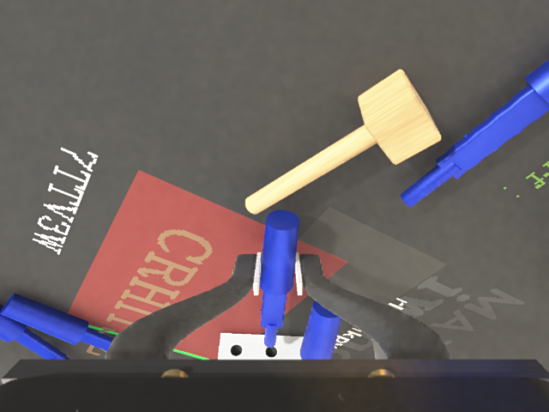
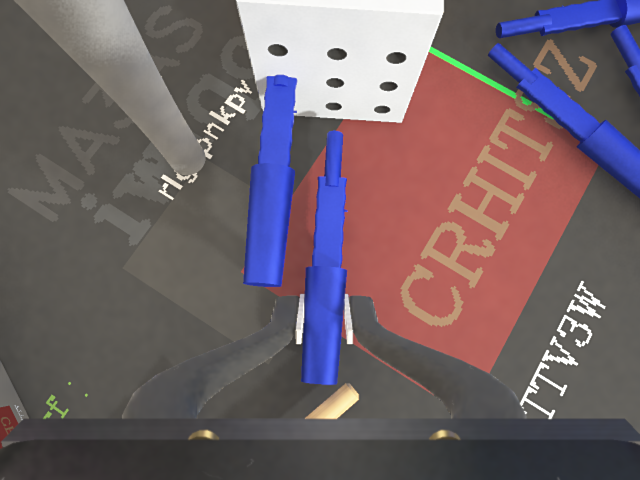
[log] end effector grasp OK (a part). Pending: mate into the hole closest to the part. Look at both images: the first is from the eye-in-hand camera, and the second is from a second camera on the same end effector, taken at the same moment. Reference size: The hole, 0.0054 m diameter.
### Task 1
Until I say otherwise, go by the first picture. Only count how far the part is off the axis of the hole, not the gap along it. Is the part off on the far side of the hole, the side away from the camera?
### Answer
No

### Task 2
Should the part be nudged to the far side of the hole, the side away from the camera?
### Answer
Yes

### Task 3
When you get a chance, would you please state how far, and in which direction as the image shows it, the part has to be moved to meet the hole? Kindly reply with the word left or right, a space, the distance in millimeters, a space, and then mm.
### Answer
right 1 mm

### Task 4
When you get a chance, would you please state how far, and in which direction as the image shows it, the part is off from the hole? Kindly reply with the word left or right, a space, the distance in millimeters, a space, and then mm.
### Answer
left 1 mm

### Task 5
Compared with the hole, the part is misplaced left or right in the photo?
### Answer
Left
